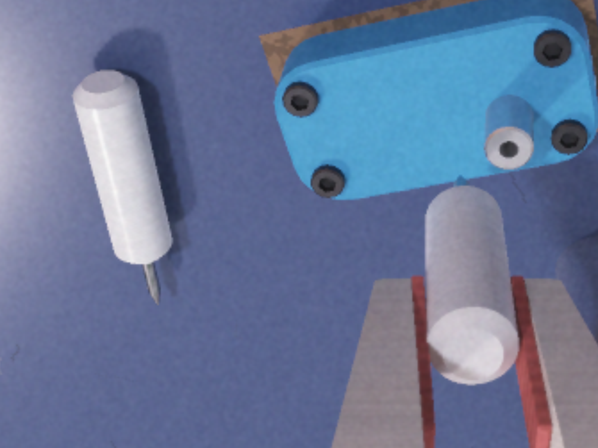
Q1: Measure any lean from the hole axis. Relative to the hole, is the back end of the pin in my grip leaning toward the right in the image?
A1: Yes
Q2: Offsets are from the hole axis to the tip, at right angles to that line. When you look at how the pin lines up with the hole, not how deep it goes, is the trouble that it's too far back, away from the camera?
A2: Yes
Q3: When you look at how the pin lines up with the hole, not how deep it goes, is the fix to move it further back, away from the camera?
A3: No
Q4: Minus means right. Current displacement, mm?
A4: 7.6 mm
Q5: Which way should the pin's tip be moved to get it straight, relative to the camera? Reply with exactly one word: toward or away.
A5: toward
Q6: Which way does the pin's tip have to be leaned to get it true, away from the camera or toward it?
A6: Toward
